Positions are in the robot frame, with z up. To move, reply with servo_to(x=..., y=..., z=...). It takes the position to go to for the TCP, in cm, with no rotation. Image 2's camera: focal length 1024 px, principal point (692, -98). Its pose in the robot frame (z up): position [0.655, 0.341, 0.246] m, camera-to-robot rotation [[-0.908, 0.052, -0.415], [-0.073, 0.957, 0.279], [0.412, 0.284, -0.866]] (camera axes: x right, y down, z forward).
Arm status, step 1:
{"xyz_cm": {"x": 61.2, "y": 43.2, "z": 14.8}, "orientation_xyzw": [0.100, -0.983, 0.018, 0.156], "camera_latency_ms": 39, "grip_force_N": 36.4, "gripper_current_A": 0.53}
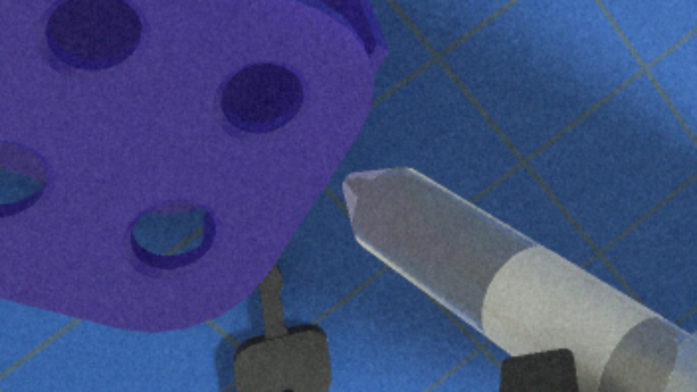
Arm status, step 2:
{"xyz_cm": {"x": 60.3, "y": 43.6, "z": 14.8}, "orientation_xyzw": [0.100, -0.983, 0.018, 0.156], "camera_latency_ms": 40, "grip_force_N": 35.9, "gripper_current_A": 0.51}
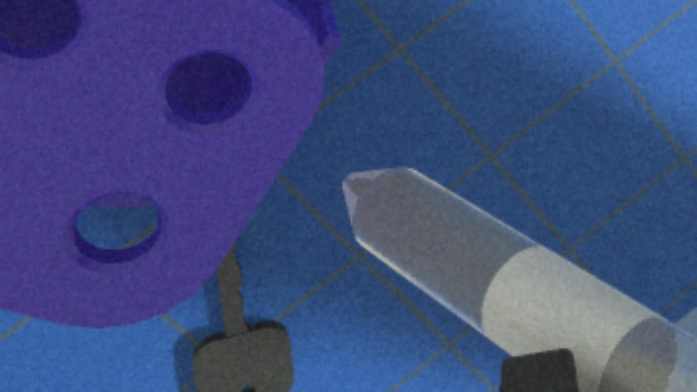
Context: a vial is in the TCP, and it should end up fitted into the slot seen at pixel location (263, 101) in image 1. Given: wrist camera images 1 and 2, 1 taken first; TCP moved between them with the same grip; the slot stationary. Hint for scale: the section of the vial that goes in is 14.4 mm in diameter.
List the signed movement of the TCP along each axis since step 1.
{"x": -0.9, "y": 0.4, "z": 0.0}
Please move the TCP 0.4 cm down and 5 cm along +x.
servo_to(x=65.3, y=43.6, z=14.4)
